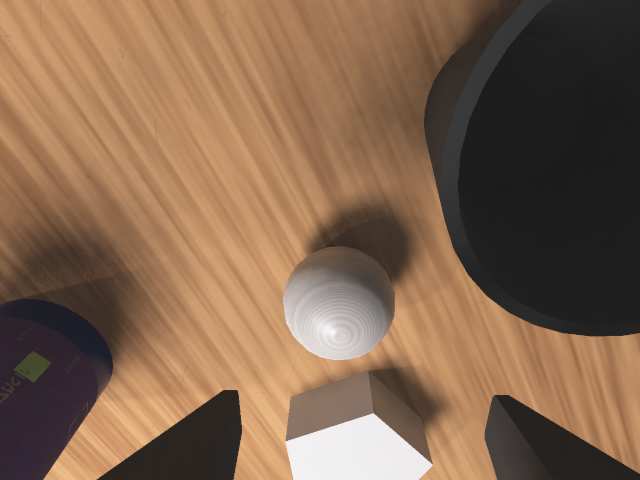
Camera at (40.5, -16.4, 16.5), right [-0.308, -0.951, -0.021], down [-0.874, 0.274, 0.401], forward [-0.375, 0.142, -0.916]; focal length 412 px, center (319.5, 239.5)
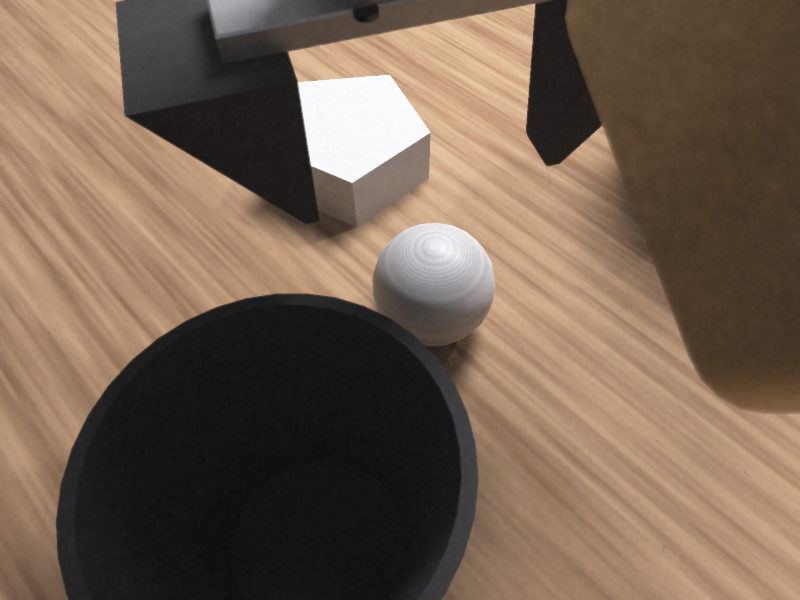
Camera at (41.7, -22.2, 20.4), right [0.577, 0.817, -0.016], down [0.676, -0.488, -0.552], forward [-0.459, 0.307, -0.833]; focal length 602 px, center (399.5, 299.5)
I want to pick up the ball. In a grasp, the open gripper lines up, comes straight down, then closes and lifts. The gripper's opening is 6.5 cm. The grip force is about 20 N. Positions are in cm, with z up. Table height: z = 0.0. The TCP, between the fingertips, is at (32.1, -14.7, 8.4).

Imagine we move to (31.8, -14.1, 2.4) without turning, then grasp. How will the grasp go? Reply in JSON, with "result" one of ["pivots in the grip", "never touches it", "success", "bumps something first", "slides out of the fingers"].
{"result": "success"}

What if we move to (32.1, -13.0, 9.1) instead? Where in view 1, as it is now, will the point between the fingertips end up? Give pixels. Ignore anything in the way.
(300, 450)

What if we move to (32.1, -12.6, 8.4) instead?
(287, 429)

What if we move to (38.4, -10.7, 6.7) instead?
(141, 218)

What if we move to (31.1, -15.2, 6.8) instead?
(386, 394)
